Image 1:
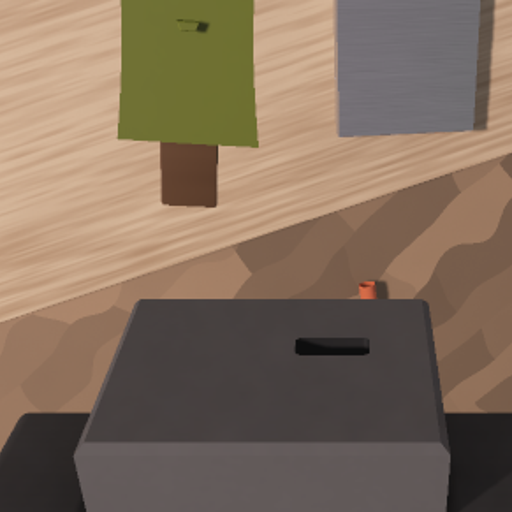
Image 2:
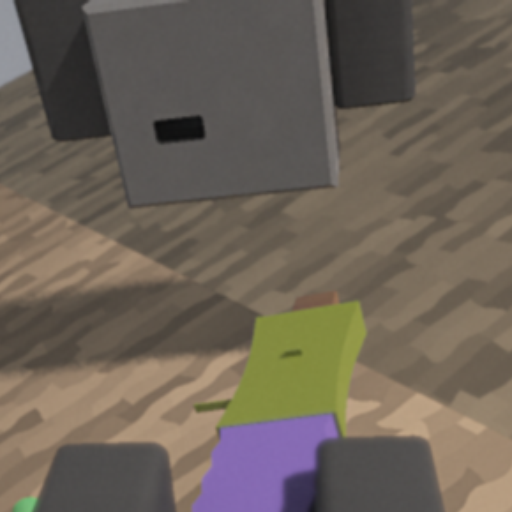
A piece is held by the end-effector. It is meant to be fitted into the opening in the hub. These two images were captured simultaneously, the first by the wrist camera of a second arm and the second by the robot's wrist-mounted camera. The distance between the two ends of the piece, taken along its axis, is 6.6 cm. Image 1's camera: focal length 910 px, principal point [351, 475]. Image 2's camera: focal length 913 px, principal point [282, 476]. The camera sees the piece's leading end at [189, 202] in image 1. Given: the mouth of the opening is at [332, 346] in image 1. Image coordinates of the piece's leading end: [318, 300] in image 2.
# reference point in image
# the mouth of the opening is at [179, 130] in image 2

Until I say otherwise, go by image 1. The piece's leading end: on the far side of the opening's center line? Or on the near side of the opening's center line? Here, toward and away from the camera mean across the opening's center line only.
far side
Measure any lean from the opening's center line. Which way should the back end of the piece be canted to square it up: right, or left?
It should be canted left.
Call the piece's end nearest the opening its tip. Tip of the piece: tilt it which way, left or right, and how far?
6° to the right
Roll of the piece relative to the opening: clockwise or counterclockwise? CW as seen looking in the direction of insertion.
counterclockwise
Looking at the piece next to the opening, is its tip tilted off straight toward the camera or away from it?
Its tip is tilted off toward the camera.
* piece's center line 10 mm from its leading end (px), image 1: [188, 91]
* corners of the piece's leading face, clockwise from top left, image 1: [162, 197], [216, 200], [217, 207], [161, 205]
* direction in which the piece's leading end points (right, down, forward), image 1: [-0.10, 0.81, 0.58]
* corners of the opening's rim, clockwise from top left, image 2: [151, 120], [202, 114], [206, 139], [156, 145]
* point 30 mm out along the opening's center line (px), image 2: [124, 226]
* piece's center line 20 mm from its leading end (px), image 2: [293, 390]
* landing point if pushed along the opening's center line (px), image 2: [319, 288]
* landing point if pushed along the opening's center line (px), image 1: [193, 238]
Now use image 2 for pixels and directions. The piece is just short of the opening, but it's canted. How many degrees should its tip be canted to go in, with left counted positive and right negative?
+4°
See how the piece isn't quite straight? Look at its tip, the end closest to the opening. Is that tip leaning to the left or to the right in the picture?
Right
